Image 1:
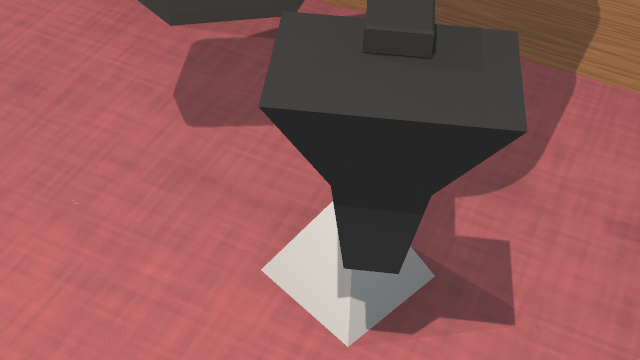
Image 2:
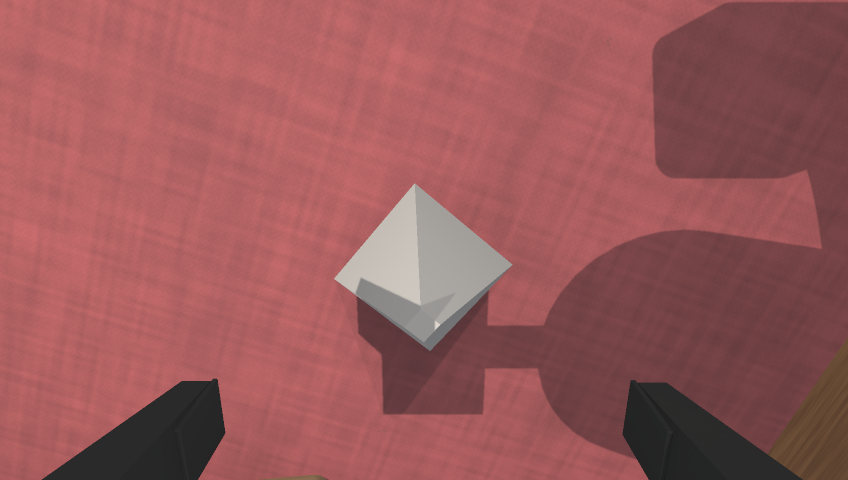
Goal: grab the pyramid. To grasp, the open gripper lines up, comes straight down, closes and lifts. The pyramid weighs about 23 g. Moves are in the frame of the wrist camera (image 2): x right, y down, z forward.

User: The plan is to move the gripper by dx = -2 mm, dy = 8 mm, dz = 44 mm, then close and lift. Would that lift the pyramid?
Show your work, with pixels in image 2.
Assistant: Open fingertips: (278, 380) and (556, 381)
Their height above the table: 21 mm
Way in: clear.
Between the pads: nothing. They close 5 mm to the side of it.
Answer: No.
